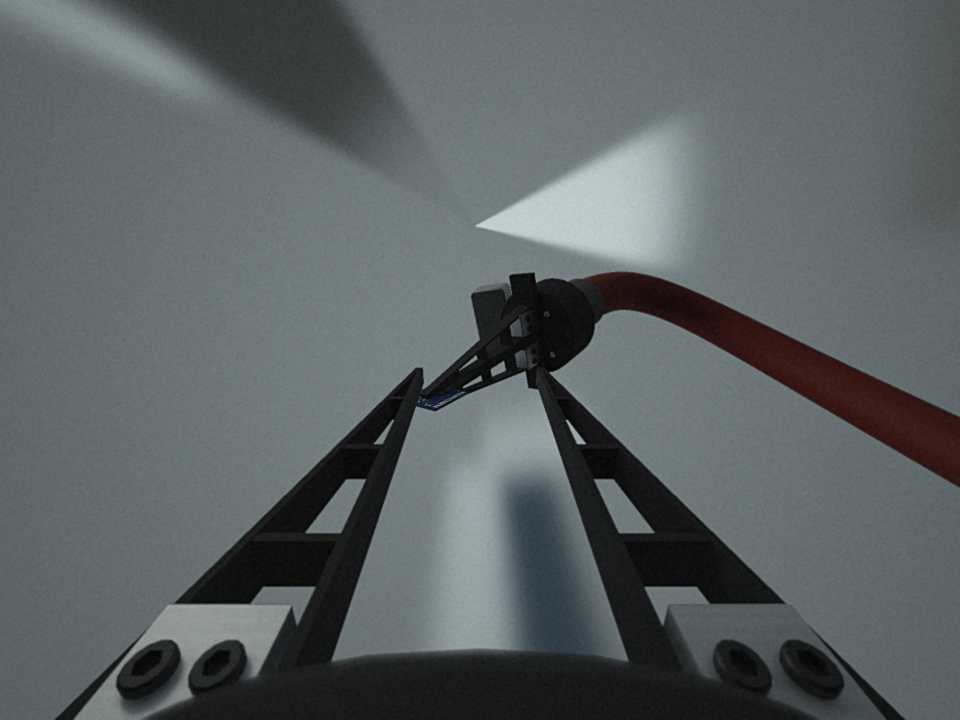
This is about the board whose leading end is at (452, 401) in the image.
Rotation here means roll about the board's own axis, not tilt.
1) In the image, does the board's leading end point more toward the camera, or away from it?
Toward
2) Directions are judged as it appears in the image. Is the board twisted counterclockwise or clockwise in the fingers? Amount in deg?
Clockwise, 5 degrees
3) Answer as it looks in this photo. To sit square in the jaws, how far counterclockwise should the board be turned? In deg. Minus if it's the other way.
5
